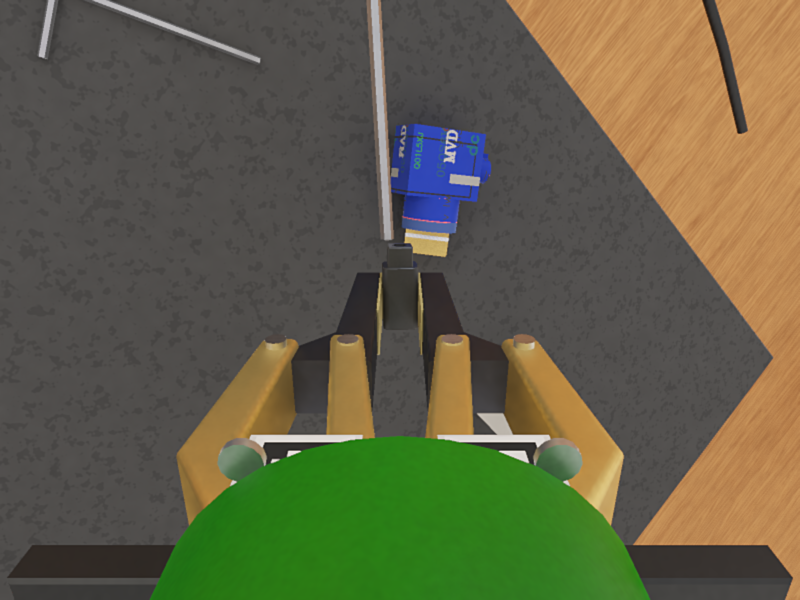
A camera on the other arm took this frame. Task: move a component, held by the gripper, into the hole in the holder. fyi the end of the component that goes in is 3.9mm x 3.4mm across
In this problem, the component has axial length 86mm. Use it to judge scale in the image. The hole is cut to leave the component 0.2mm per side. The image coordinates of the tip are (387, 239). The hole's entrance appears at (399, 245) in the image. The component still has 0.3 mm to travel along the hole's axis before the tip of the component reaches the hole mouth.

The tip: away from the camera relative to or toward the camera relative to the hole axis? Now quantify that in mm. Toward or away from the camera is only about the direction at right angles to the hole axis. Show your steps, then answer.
Tip at (387, 239), hole at (399, 245)
Gap along the axis ≈ 0.3 mm
Pushed straight in, it lands at (387, 240)
Its miss has a component of 4.2 px away from the camera
Scale that way ≈ 0.65 px/mm
Offset = 4.2 / 0.65 = 6.5 mm
=> 6.5 mm away
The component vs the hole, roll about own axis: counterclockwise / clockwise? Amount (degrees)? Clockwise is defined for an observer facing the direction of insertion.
Unclear from this view: probably between 19° clockwise and 16° counterclockwise. I'd look again from closer, or from another side.
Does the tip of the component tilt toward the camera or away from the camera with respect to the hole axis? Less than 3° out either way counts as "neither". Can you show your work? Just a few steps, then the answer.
If it were straight, the component would be seen about 79° from end-on
It's seen about 85° from end-on
Its tail end leans 85 - 79 = 6° away from the camera, so its tip points toward the camera
=> Toward
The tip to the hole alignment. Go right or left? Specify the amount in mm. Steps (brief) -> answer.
Tip at (387, 239), hole at (399, 245)
Gap along the axis ≈ 0.3 mm
Pushed straight in, it lands at (387, 240)
Its miss has a component of 12.4 px left
Scale that way ≈ 3.44 px/mm
Offset = 12.4 / 3.44 = 3.6 mm
=> 3.6 mm right
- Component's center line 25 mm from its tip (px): (382, 152)
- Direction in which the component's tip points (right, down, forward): [0.05, 0.98, 0.20]
